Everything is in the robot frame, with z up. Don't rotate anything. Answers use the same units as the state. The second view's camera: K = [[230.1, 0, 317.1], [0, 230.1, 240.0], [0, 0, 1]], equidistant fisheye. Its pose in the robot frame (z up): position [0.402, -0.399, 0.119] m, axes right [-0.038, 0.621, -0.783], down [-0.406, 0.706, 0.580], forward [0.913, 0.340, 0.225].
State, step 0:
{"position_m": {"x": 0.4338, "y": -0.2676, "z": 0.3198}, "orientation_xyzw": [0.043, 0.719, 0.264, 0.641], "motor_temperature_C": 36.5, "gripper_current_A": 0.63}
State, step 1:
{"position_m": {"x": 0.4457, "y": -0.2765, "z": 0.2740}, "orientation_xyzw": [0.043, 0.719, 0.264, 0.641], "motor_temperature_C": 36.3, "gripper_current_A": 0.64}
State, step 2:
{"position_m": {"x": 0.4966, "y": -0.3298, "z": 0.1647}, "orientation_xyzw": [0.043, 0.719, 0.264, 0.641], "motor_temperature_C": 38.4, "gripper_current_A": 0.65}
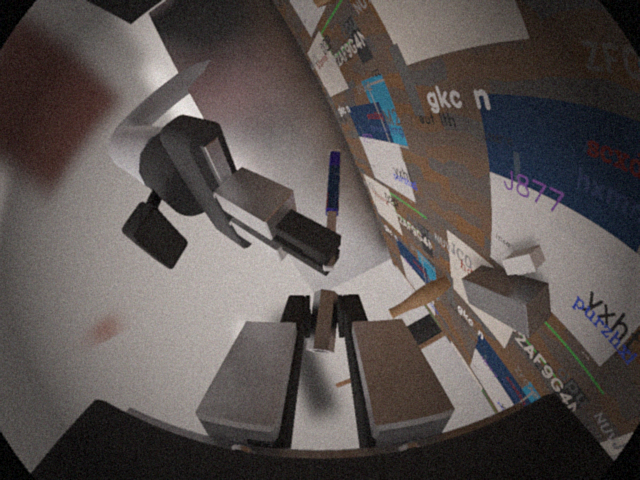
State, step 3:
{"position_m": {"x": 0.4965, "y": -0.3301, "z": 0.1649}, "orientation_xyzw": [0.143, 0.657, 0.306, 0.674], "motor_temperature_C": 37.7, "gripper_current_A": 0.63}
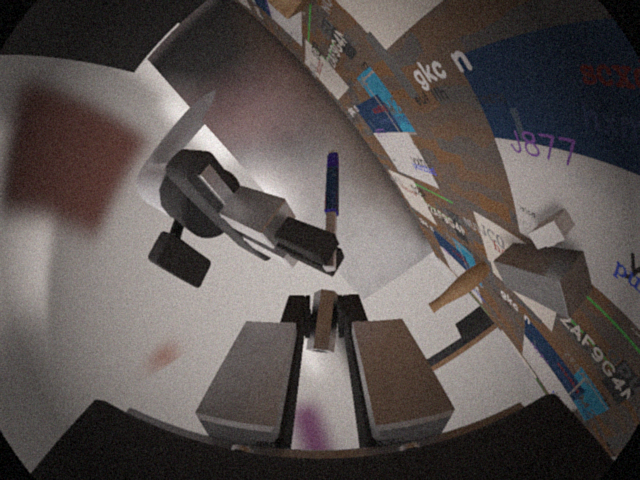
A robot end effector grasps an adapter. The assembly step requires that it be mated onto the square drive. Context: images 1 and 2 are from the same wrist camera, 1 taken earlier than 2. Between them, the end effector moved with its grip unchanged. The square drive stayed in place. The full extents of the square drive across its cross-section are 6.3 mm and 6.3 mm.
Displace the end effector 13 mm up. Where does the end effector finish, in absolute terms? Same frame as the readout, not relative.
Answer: {"x": 0.4965, "y": -0.3301, "z": 0.1779}
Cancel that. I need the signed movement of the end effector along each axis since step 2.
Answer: {"x": -0.0001, "y": -0.0003, "z": 0.0002}
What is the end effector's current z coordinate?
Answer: 0.1649 m
